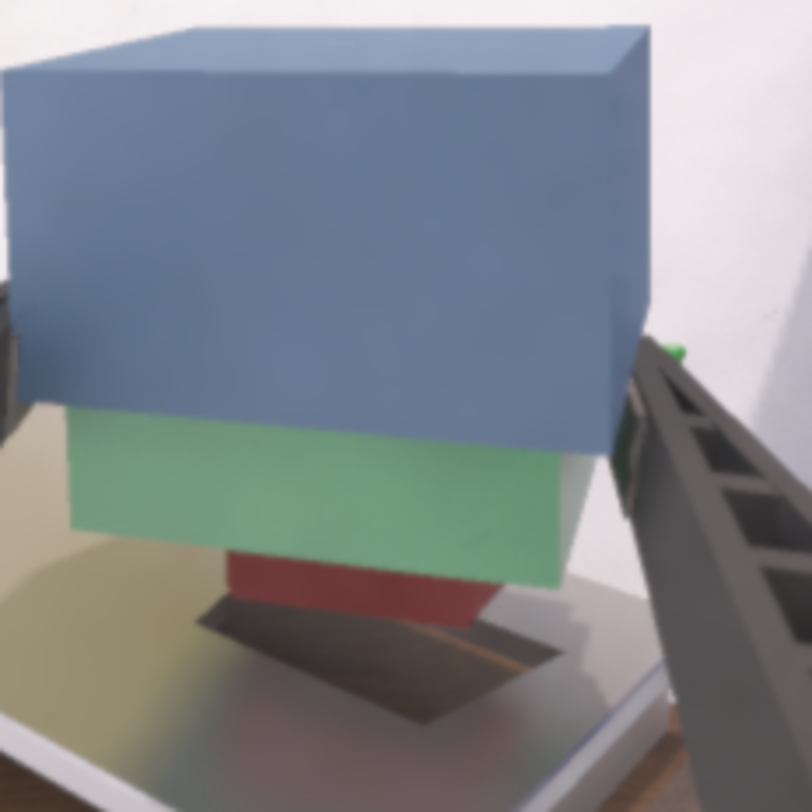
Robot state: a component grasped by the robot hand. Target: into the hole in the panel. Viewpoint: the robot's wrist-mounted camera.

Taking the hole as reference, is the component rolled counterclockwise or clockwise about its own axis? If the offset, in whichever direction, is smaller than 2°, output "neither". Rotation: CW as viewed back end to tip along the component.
counterclockwise
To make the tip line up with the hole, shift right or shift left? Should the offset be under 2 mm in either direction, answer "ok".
ok
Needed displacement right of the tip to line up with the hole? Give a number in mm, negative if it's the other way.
-0.5
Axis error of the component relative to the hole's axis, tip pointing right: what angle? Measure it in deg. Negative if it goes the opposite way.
+3.4
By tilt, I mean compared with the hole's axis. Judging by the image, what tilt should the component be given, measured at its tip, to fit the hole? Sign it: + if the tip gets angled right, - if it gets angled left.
-3.4°
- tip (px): [367, 577]
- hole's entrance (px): [360, 630]
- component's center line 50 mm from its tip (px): [356, 91]
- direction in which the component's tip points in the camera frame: [0.03, 0.99, 0.10]
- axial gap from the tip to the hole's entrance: 5.9 mm
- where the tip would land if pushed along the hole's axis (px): [365, 631]
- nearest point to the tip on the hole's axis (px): [362, 576]
